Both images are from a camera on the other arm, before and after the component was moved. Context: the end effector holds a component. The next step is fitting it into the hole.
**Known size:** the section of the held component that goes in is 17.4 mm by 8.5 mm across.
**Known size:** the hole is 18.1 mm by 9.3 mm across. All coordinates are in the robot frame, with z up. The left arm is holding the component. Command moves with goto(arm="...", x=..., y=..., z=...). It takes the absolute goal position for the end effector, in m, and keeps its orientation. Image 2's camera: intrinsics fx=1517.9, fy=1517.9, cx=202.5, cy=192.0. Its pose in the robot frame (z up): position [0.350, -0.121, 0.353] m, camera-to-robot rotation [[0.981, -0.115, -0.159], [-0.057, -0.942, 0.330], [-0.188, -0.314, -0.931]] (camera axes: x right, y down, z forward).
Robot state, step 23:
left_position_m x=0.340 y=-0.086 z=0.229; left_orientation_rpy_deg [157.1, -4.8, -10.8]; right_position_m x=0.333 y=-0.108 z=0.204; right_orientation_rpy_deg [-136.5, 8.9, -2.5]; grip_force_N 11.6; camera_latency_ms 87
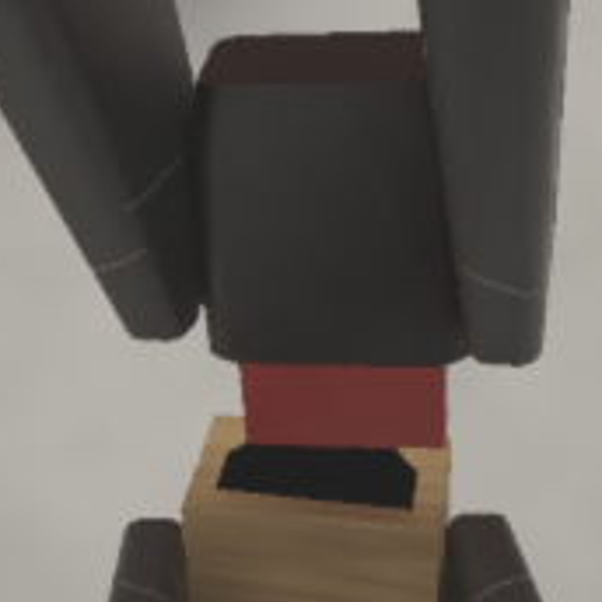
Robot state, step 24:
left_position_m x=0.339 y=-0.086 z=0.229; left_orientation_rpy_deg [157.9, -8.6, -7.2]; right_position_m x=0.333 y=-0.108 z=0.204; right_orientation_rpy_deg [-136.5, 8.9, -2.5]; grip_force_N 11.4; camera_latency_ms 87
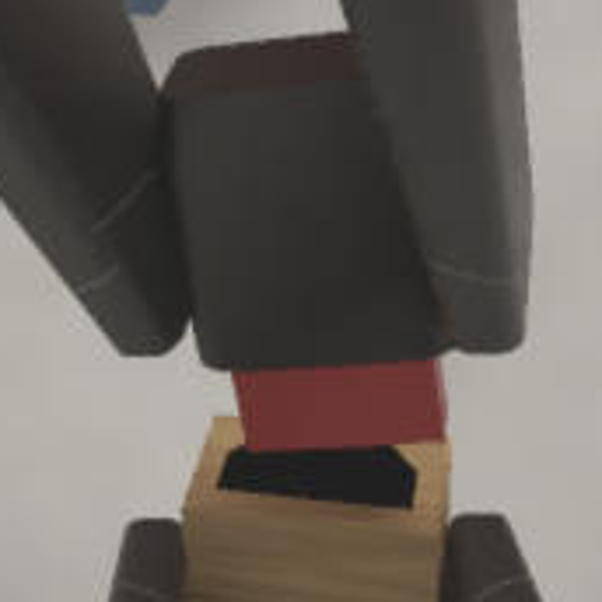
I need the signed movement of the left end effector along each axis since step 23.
x=-0.001 y=0.000 z=0.000
